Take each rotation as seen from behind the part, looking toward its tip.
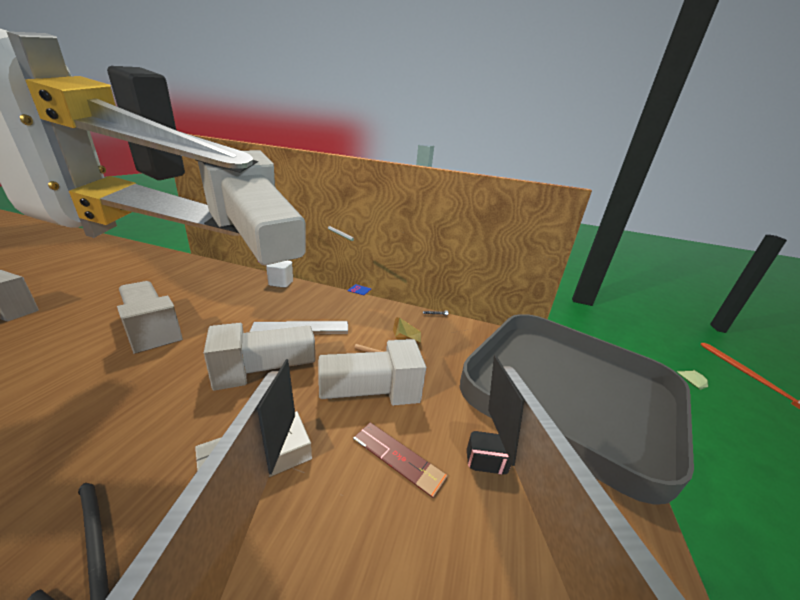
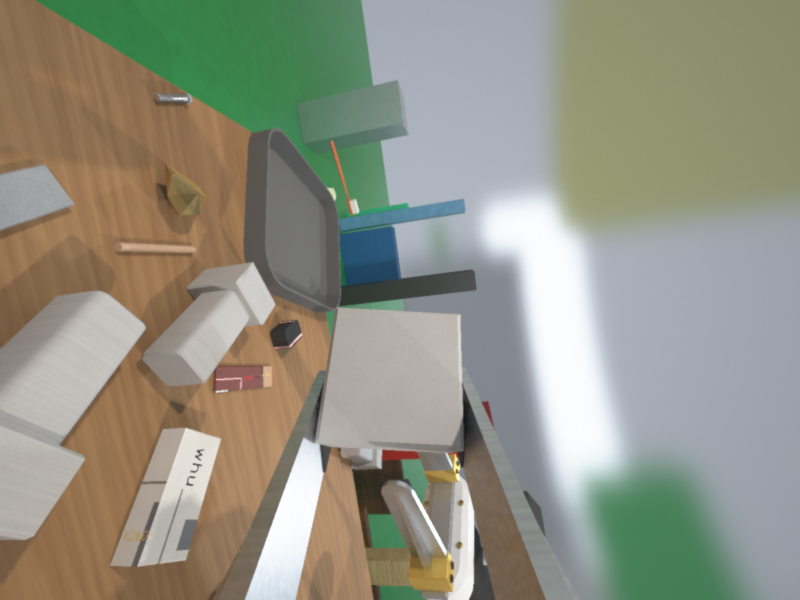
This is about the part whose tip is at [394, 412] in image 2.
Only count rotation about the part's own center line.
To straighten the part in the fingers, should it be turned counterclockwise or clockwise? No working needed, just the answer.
Counterclockwise

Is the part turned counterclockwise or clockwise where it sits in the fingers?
Clockwise
